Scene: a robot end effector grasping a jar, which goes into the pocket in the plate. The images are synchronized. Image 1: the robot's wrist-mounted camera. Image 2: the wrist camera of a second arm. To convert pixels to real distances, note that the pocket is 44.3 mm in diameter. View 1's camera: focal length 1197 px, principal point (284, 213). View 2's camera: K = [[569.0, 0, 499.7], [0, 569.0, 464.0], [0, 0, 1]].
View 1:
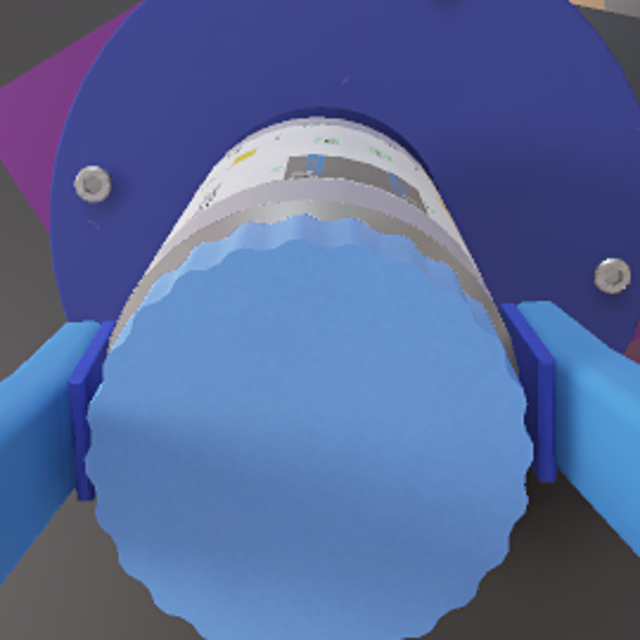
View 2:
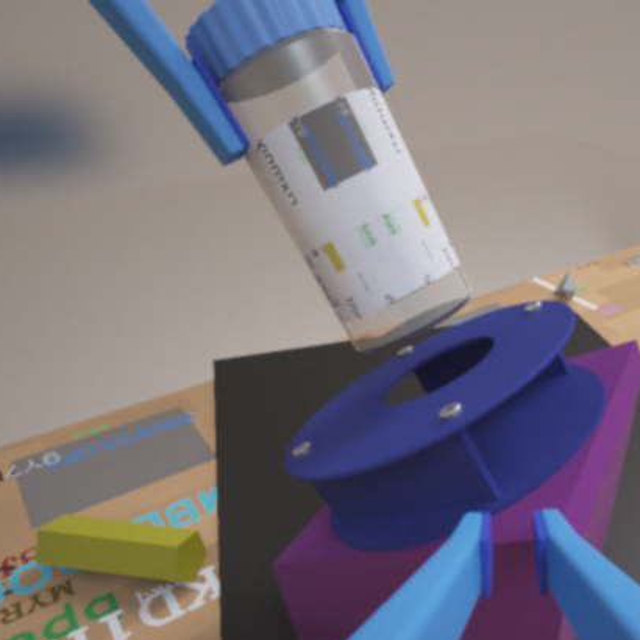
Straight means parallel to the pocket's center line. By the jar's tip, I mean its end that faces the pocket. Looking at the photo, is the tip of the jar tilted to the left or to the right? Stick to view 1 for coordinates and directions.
To the right.
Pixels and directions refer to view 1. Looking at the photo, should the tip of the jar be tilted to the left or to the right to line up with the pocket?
To the left.
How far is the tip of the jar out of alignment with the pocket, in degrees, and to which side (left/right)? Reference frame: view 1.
2 degrees, right
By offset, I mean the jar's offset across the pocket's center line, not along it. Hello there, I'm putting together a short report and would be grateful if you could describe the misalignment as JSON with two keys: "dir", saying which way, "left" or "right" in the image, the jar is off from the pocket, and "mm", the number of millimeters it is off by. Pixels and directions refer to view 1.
{"dir": "left", "mm": 1.0}
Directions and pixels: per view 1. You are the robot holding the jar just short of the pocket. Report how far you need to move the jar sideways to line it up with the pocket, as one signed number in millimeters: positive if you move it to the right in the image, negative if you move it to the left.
+1.0 mm
